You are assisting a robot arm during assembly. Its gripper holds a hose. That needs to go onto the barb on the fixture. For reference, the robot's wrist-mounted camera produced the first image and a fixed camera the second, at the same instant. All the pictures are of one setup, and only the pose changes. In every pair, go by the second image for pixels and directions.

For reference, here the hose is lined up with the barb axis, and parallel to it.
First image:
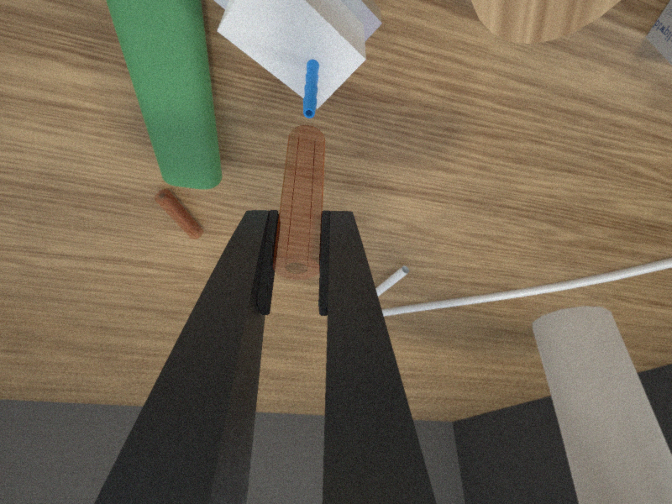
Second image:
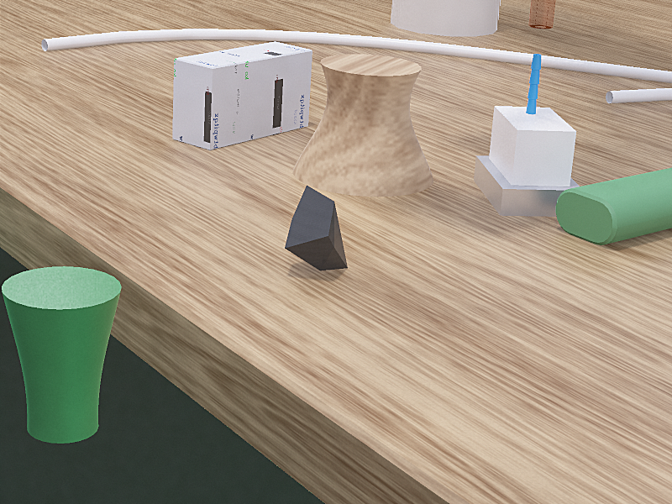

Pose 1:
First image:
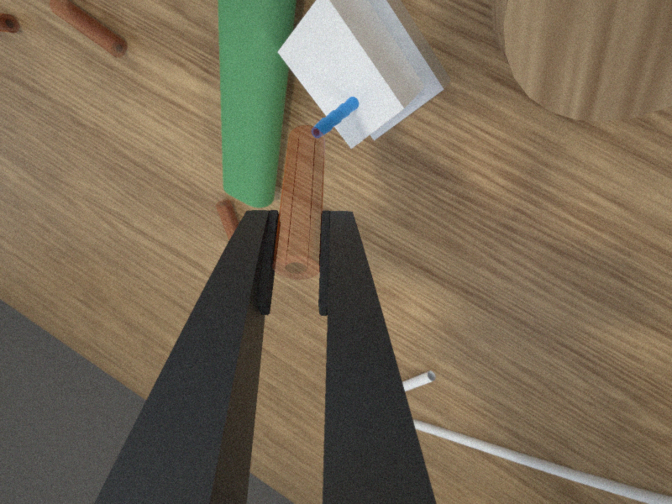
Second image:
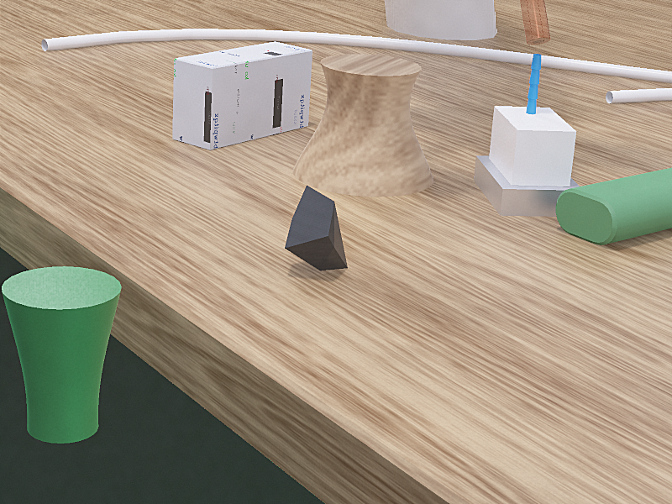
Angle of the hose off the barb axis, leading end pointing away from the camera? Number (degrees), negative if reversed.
-25

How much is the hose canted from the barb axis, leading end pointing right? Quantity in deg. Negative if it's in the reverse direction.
15

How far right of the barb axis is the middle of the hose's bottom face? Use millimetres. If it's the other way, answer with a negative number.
-0.1

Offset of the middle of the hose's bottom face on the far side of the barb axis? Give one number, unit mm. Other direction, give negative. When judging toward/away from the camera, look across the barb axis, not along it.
0.0

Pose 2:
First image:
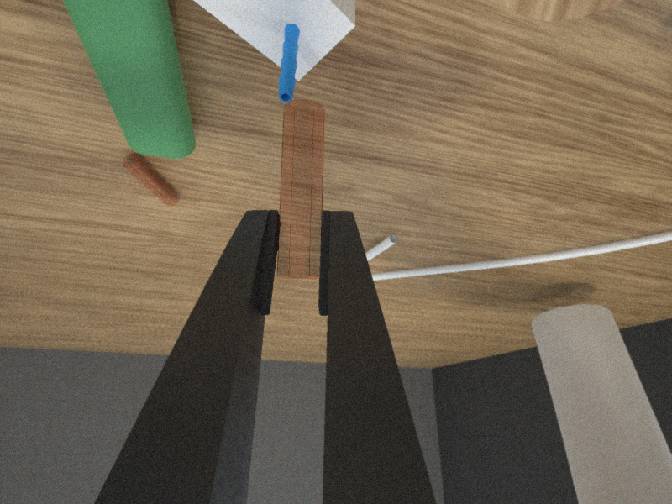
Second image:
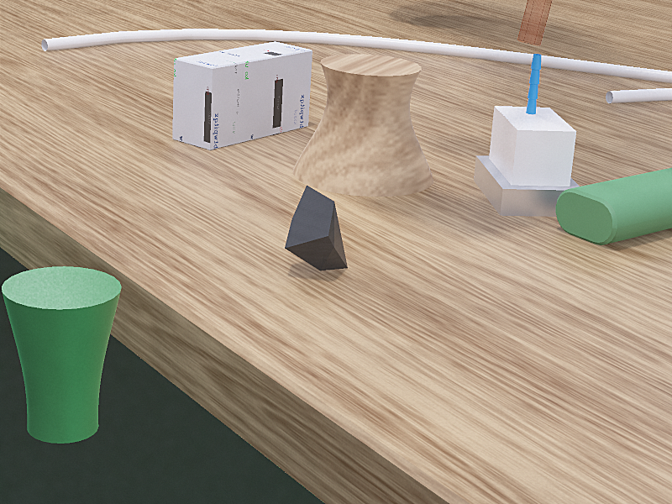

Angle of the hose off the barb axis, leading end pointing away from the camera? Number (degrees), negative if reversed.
-14

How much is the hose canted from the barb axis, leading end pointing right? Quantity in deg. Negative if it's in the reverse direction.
-8

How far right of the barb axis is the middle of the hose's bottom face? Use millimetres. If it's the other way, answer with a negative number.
-4.0

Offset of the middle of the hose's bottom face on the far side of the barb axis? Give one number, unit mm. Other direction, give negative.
2.5
